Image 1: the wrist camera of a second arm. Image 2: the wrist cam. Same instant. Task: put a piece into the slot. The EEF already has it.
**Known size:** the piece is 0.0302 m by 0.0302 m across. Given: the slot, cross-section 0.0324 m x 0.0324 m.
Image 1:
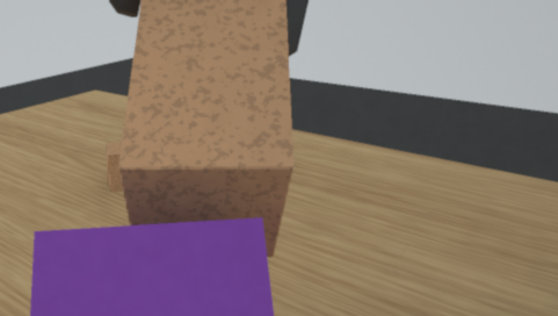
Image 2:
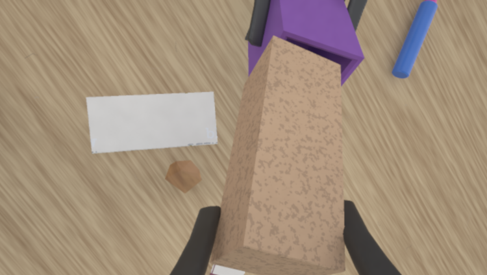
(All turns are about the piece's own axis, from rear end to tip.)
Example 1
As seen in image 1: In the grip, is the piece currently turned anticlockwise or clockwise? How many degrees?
Anticlockwise, 28°
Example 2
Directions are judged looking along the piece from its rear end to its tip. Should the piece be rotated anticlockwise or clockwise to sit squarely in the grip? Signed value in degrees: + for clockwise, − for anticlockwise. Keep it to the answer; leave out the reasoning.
-28
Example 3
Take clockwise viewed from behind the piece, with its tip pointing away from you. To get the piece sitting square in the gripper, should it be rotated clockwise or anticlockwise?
Anticlockwise
